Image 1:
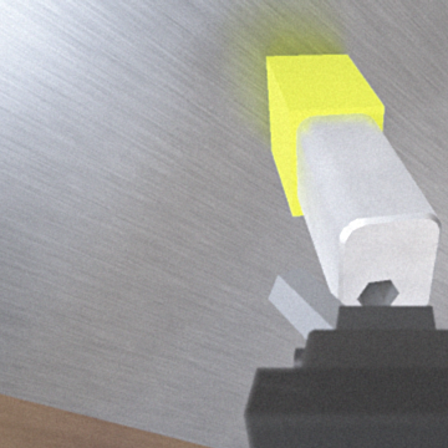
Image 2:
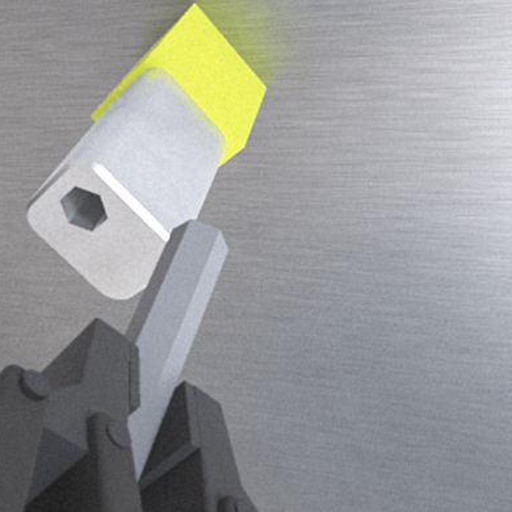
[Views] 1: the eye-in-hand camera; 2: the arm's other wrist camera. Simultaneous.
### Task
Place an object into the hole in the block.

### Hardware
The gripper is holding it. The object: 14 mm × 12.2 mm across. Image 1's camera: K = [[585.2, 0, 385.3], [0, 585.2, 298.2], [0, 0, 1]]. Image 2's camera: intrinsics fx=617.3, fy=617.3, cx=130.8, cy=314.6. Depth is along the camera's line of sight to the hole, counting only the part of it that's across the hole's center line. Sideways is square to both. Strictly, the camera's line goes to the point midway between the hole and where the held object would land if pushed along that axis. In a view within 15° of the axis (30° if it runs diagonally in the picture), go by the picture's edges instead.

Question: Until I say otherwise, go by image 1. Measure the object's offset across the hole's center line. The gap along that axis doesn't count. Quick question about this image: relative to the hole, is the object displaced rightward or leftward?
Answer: It's displaced leftward.

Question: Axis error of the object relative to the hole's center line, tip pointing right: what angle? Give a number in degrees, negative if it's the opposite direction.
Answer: -19

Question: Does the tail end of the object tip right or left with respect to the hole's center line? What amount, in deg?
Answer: 19 degrees right

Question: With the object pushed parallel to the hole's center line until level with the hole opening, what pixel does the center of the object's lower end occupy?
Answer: (281, 254)

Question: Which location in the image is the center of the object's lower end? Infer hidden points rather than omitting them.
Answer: (291, 289)

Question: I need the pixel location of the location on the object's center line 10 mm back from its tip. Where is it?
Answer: (308, 306)

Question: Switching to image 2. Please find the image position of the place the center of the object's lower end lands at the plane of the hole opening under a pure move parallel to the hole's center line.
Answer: (214, 203)

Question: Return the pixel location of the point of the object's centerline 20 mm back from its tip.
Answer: (172, 304)

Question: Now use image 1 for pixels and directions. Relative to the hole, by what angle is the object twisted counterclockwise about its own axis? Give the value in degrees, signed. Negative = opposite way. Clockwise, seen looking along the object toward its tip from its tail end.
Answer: 1

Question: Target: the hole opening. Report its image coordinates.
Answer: (378, 296)

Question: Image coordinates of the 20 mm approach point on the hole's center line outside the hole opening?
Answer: (397, 338)

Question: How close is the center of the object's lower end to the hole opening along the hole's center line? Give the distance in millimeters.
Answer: 15.8 mm

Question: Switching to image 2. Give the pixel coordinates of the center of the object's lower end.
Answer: (201, 236)

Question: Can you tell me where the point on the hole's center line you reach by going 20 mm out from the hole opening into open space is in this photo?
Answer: (56, 249)

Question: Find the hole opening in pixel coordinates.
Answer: (83, 209)

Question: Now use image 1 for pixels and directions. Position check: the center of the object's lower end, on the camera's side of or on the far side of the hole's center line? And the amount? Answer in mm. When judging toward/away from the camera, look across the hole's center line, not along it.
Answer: 28.5 mm to the camera's side

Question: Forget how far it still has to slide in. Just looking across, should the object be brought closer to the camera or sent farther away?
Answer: farther away

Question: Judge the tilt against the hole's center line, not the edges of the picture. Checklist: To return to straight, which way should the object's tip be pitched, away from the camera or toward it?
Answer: The tip should be pitched 3° toward the camera.

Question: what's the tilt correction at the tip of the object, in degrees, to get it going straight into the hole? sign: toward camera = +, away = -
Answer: +3°

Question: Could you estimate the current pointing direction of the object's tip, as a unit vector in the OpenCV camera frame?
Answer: [-0.56, -0.45, 0.69]
